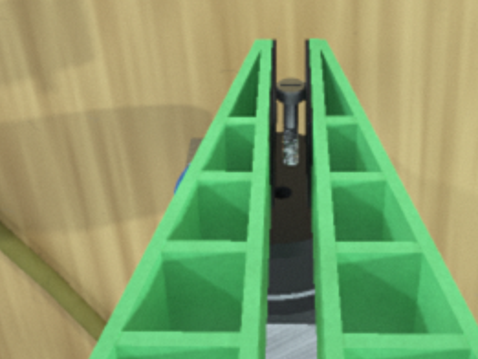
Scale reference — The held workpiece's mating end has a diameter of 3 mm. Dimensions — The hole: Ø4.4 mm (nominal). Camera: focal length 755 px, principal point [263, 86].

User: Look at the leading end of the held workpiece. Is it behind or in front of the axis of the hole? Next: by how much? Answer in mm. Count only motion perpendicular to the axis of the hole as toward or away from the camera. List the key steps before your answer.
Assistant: Leading end at [290, 160], hole at [281, 192]
Gap along the axis ≈ 11.0 mm
Pushed straight in, it lands at [291, 205]
Its miss has a component of 13.0 px toward the viewer
Scale that way ≈ 3.06 px/mm
Offset = 13.0 / 3.06 = 4.2 mm
Answer: 4.2 mm in front
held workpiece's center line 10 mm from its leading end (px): [290, 118]
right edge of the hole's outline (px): [292, 192]
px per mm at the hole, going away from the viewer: 3.0
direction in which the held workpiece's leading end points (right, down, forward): [0.02, 0.85, 0.52]
